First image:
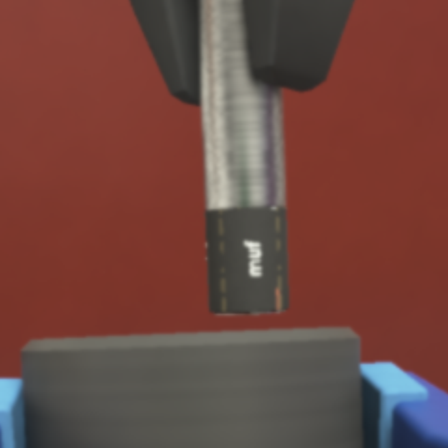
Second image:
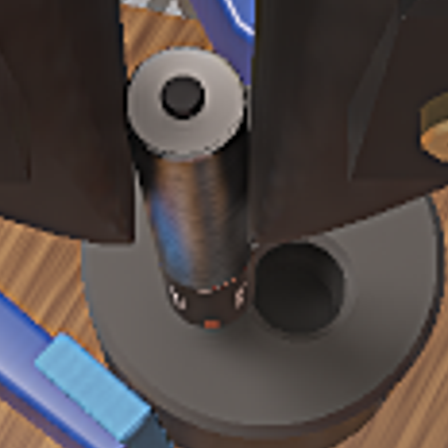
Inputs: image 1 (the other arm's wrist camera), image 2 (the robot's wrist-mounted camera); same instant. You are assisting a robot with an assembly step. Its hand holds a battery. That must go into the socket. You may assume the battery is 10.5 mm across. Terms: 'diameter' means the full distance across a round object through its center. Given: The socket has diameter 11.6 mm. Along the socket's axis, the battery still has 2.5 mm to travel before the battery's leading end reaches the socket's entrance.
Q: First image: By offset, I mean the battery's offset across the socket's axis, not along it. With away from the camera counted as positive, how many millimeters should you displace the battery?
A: 6 mm
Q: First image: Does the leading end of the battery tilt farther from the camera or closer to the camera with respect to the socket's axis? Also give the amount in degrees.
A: farther, 5 deg
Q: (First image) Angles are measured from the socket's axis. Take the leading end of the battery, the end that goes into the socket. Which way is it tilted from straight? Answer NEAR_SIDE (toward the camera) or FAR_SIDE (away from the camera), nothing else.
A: FAR_SIDE
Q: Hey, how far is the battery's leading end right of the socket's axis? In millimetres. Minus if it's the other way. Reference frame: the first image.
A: 8
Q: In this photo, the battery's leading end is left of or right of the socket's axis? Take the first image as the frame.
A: right
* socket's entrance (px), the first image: [187, 333]
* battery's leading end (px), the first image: [249, 311]
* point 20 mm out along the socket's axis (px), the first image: [181, 186]
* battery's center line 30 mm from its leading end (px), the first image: [240, 72]
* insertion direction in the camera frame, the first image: [0.04, 1.00, 0.06]
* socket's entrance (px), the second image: [299, 284]
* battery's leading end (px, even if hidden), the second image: [210, 286]
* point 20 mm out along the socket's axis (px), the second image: [314, 229]
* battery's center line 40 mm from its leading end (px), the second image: [186, 124]
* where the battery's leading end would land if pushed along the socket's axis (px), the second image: [210, 292]
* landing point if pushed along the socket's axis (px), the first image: [249, 331]
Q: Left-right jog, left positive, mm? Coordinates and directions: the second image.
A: -10 mm
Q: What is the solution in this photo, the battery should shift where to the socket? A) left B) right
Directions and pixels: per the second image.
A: B
